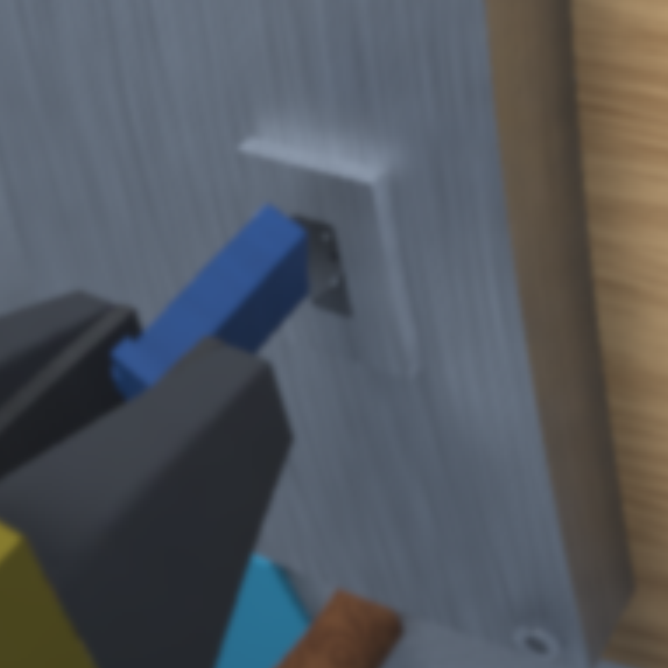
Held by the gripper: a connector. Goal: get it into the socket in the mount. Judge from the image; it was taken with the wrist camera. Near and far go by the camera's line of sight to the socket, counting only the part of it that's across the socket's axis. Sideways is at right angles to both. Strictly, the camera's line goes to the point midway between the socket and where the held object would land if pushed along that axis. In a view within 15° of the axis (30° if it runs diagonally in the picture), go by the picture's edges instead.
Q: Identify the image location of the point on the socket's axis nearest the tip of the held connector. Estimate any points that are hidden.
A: (297, 291)
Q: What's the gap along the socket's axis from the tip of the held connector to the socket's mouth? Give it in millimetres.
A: 4.3 mm
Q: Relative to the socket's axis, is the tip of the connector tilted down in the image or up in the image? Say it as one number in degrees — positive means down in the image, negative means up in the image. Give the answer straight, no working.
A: -4
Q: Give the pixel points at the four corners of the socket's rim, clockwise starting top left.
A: (290, 213), (333, 224), (354, 319), (312, 306)
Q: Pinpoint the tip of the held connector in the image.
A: (289, 248)
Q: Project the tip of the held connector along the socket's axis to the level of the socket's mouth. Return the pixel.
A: (315, 224)
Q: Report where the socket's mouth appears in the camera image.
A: (322, 267)
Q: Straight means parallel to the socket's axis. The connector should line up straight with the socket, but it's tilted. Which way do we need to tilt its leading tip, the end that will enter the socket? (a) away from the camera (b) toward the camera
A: a
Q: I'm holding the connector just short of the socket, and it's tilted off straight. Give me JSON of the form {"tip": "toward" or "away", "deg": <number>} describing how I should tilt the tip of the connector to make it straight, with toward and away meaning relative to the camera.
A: {"tip": "away", "deg": 13}
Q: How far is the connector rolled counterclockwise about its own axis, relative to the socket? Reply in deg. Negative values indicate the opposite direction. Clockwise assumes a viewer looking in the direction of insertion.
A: -23
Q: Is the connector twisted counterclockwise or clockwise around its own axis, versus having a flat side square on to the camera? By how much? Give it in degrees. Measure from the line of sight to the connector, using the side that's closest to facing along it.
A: 23 deg counterclockwise
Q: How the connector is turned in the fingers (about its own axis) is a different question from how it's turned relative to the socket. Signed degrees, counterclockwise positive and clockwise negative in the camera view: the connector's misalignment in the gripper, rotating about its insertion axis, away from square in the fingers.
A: -22°
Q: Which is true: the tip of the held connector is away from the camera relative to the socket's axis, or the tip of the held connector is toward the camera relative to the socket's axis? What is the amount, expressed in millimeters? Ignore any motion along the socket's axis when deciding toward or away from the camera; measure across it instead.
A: 3.5 mm toward
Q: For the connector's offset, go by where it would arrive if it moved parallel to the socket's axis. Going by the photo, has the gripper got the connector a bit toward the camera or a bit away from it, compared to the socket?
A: A bit toward the camera, 3.5 mm.
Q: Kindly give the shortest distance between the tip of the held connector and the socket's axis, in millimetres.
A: 4.8
